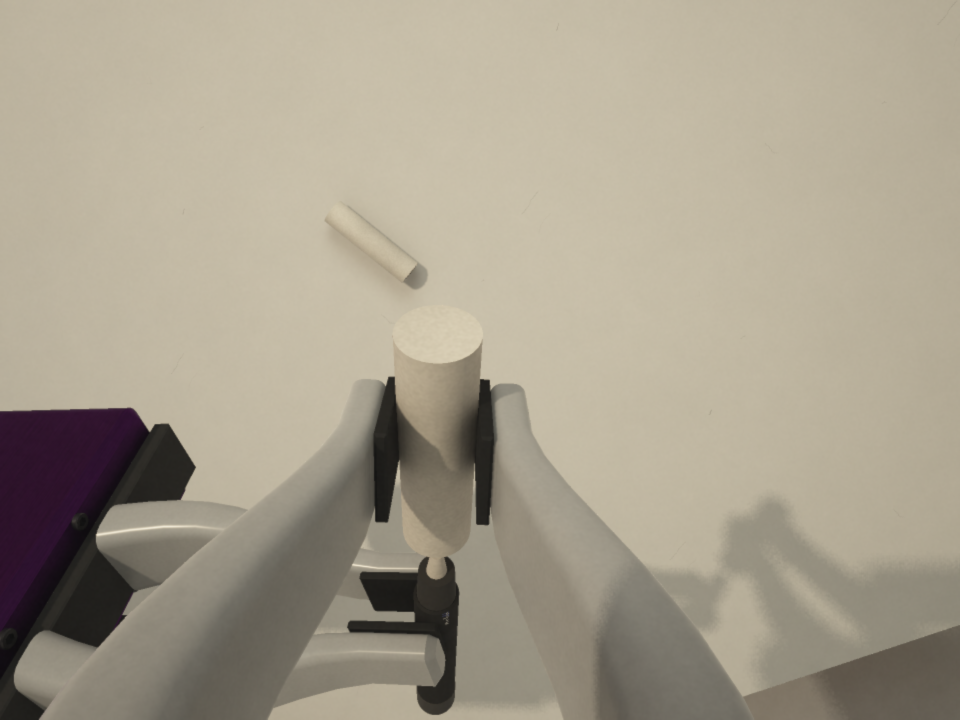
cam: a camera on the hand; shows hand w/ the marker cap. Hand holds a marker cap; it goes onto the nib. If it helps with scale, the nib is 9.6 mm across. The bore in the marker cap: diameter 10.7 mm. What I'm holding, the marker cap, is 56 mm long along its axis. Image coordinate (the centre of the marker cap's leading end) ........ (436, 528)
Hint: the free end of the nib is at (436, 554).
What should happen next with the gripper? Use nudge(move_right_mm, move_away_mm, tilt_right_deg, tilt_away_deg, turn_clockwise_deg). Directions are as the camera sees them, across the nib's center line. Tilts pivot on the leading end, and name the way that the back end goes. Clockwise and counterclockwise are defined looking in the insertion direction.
nudge(0.0, 0.0, 0, 0, 0)
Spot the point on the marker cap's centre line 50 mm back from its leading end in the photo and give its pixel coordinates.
(437, 358)
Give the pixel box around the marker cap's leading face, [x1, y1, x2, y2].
[403, 500, 470, 558]
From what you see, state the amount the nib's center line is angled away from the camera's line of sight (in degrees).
32 deg
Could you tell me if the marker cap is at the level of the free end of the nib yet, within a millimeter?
no
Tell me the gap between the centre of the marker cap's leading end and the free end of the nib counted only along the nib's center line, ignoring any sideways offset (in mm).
10.2 mm
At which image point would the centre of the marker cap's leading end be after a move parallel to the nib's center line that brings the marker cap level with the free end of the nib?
(436, 554)
